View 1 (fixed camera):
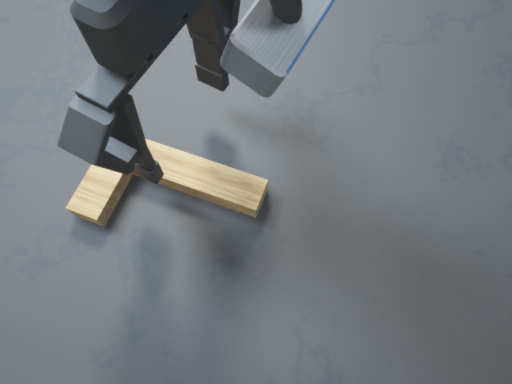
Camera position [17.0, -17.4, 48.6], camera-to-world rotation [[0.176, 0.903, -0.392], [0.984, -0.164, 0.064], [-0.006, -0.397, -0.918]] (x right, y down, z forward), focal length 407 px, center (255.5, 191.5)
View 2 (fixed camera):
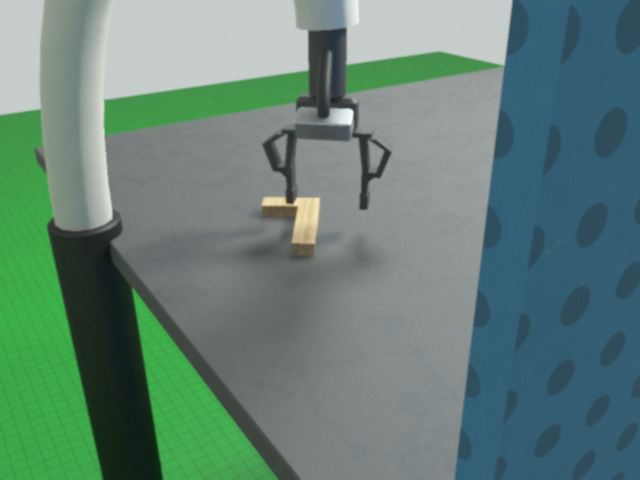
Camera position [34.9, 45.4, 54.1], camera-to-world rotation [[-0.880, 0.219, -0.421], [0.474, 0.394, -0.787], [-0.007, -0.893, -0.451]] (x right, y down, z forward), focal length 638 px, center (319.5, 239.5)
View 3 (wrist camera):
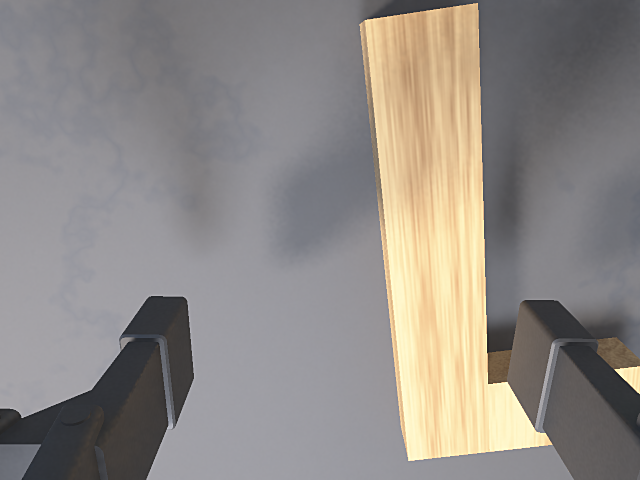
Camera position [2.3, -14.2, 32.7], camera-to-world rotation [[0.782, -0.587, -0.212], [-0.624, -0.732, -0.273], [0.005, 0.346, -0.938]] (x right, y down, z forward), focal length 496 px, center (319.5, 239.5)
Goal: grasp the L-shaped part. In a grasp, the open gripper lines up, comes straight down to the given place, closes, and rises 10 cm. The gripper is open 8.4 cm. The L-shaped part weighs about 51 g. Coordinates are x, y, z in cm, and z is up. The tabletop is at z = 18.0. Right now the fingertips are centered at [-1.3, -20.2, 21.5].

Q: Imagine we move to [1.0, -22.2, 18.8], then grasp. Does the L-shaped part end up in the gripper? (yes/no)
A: yes
